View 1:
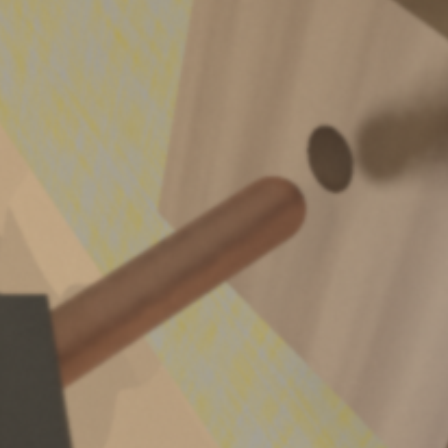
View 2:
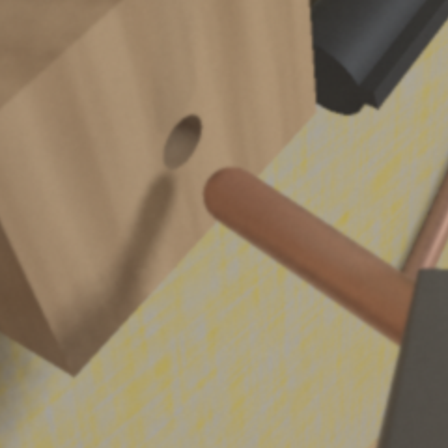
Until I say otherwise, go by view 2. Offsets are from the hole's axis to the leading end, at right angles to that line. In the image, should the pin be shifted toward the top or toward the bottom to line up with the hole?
Toward the top
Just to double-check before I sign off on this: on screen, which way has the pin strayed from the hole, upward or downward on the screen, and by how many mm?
Downward, 3 mm
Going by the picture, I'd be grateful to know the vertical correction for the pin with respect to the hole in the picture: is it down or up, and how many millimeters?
Up, 3 mm
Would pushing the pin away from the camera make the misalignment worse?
No
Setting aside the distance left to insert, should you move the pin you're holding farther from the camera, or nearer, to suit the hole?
Farther
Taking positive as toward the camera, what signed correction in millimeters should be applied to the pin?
-2 mm
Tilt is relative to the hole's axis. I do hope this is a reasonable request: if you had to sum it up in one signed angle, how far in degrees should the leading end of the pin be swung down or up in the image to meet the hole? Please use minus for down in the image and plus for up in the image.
-4°
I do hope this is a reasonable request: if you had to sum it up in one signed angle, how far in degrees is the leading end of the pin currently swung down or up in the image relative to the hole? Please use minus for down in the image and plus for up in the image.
+4°
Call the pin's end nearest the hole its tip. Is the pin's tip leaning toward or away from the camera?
It's leaning away from the camera.
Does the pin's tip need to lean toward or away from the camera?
It needs to lean toward the camera.
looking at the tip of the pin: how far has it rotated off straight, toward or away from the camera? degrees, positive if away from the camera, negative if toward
+12°
